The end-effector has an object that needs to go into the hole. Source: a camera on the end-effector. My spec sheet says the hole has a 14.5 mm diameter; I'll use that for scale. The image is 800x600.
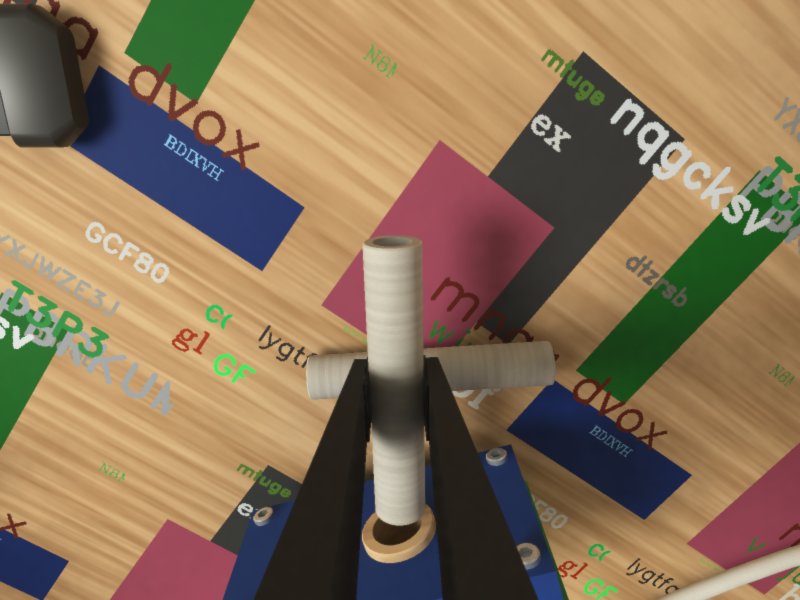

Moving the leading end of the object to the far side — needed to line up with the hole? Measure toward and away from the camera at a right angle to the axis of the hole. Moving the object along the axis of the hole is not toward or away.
no
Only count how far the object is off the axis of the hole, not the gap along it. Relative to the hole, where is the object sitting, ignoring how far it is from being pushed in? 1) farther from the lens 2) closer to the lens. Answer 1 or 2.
1
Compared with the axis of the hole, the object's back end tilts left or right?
right
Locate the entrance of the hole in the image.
(397, 524)
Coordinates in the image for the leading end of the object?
(400, 507)
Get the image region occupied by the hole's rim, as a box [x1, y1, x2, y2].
[372, 506, 422, 545]
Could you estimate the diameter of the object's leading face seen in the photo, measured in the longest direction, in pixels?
50
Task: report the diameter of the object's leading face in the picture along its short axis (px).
34
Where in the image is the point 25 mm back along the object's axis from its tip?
(398, 431)
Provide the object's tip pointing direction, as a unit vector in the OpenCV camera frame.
[0.03, 0.94, 0.34]
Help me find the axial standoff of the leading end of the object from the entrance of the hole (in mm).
2.0
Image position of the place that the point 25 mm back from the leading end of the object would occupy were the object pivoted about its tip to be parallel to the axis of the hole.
(373, 435)
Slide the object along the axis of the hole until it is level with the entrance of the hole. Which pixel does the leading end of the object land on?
(402, 513)
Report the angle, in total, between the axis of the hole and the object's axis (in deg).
15
